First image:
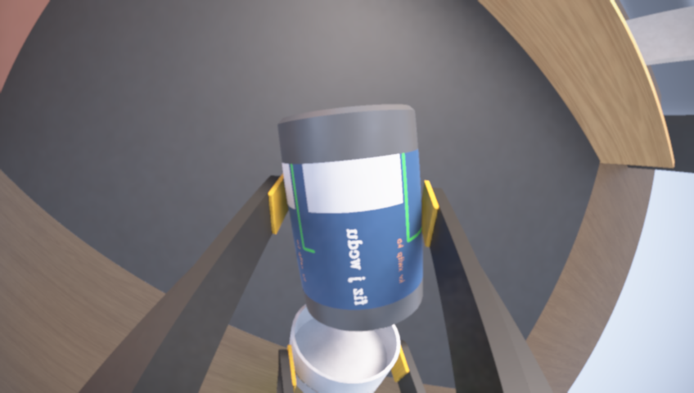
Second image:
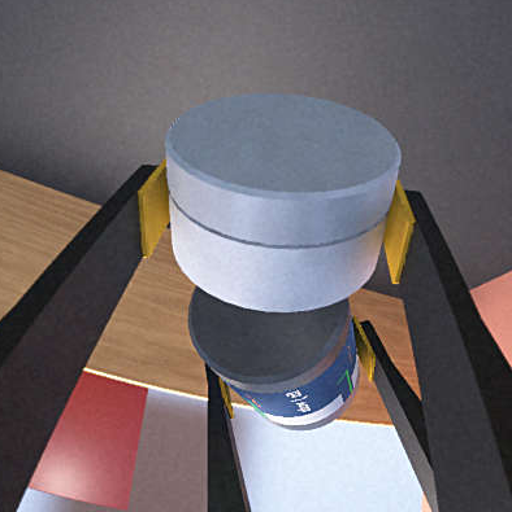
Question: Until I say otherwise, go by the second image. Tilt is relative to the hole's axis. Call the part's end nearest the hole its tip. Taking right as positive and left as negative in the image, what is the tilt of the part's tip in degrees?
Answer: -14°
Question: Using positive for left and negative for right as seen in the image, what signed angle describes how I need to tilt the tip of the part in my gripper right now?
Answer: -14°
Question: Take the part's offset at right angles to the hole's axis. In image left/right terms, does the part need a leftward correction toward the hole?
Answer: No
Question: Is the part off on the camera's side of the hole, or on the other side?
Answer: the other side
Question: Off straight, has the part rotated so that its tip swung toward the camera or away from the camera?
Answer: Toward the camera
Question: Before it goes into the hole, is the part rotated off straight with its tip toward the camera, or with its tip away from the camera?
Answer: It's rotated with its tip toward the camera.
